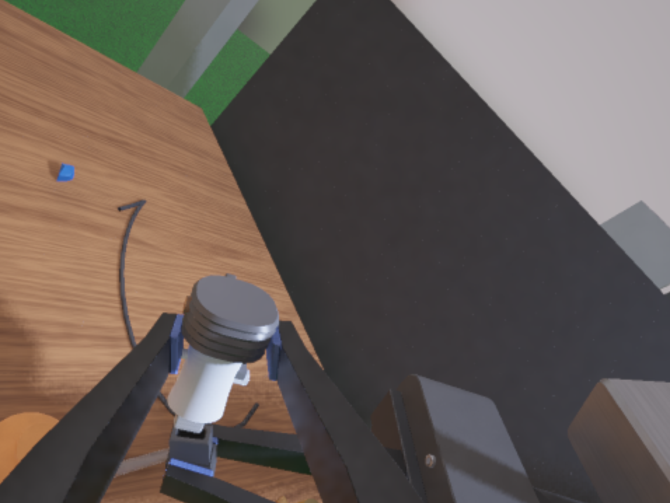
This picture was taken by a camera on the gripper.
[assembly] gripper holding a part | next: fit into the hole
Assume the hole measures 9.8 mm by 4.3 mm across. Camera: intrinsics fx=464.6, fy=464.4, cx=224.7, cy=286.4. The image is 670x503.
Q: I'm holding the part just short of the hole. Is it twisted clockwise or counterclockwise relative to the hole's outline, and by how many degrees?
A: Counterclockwise, 8 degrees.
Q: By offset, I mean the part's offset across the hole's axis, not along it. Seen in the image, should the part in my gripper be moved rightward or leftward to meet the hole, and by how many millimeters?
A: Rightward, 1.3 mm
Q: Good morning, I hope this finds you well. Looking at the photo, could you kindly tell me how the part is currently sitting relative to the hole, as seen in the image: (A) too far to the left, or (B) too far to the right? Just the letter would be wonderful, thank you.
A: A
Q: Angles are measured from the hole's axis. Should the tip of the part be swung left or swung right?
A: It should be swung right.
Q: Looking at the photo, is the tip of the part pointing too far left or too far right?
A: It's pointing too far left.
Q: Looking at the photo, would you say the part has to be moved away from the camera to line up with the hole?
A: Yes
